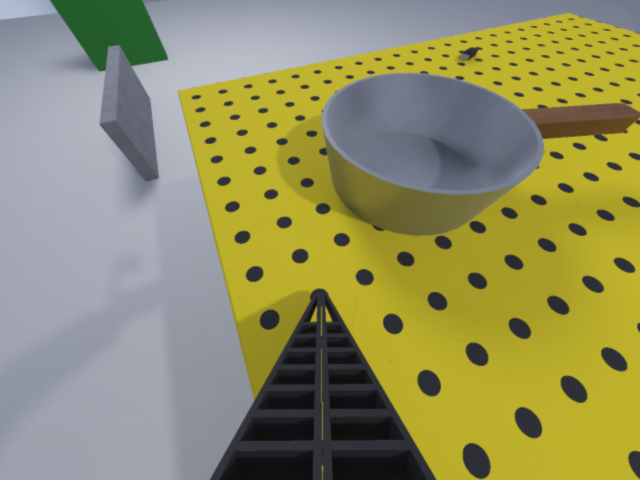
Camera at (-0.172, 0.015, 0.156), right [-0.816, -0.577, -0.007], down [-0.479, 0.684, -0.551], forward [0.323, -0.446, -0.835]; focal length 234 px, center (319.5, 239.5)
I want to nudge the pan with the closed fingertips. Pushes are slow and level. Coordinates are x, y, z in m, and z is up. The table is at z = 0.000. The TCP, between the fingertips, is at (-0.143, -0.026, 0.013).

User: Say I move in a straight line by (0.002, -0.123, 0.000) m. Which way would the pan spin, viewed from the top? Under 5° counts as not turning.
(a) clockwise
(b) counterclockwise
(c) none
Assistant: c

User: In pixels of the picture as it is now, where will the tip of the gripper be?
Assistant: (401, 183)

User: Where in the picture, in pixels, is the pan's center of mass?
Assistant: (416, 158)
